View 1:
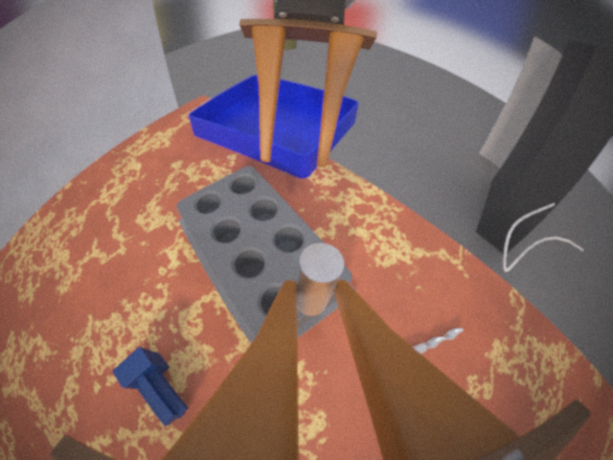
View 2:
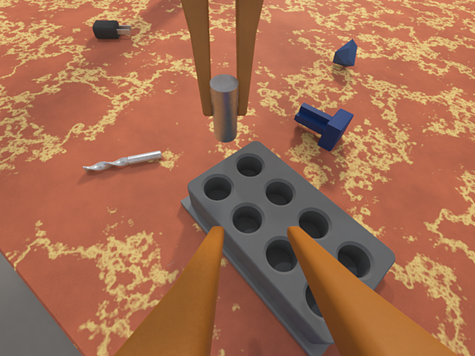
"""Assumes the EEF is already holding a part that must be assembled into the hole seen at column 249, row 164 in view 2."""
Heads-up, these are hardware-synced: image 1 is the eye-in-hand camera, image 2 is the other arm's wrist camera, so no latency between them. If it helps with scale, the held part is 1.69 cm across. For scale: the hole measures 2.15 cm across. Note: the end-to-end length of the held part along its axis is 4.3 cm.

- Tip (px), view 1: [311, 300]
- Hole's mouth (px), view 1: [277, 300]
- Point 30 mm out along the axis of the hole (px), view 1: [274, 283]
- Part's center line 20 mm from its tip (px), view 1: [315, 286]
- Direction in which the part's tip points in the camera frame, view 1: [-0.04, 0.58, 0.81]
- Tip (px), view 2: [225, 134]
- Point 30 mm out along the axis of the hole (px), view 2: [253, 139]
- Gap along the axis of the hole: 27.4 mm
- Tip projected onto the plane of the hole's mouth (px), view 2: [225, 157]
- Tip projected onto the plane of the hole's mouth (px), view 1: [307, 314]
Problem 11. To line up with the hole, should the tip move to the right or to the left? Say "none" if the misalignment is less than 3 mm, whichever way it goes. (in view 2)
Right
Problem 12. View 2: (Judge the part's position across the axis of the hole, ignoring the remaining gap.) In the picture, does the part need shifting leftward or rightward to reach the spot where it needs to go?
It needs shifting rightward.
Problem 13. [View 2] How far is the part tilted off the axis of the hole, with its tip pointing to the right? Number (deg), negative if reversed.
1
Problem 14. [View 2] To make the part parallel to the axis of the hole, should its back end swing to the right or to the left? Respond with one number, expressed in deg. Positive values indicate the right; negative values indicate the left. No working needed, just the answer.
1
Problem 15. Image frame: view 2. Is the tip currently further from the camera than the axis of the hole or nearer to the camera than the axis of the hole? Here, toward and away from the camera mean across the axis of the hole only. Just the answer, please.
Further
